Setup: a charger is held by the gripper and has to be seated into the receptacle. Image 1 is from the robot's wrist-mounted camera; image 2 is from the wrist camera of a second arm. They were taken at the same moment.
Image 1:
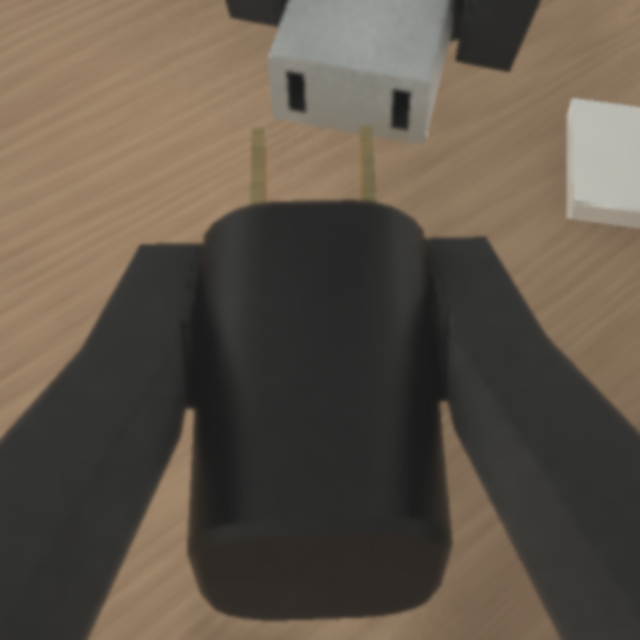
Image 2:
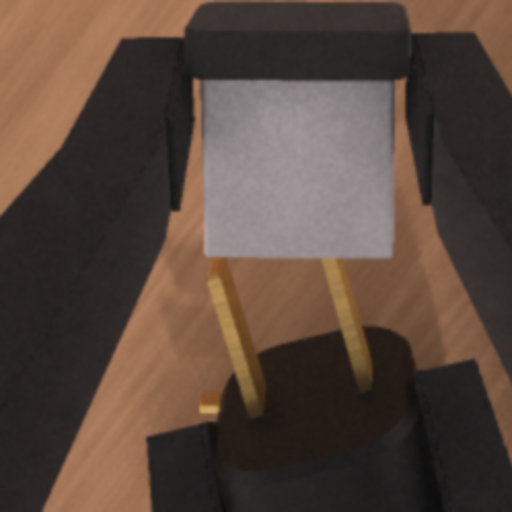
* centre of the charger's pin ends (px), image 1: (312, 141)
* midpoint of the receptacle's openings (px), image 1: (348, 101)
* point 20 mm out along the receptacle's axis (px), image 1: (307, 236)
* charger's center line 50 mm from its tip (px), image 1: (320, 559)
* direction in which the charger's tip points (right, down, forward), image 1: [-0.04, -0.81, 0.58]
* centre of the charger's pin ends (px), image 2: (270, 250)
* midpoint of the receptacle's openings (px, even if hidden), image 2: (301, 235)
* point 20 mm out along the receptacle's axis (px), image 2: (302, 404)
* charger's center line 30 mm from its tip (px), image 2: (339, 481)
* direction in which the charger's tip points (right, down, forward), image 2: [-0.26, -0.94, -0.22]
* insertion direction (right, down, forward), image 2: [0.00, -0.98, -0.22]
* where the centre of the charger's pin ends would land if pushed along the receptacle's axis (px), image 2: (270, 219)
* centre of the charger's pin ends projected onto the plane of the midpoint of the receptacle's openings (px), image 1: (319, 119)
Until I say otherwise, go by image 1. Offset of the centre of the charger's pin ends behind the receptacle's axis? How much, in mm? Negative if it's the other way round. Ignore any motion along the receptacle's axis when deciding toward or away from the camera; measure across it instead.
+5
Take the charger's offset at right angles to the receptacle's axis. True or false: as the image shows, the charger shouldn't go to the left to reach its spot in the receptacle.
True
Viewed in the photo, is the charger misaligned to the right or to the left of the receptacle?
Left
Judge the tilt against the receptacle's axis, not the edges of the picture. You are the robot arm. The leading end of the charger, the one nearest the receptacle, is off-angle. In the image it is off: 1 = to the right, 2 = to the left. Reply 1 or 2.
2
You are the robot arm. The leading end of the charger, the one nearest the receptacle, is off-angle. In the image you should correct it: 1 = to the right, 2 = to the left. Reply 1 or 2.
1
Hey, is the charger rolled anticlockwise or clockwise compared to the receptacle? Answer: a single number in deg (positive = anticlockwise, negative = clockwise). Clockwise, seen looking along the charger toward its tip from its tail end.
-1.0
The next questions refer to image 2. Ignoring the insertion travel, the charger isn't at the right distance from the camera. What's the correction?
Bring it closer to the camera.
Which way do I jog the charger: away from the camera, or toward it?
toward
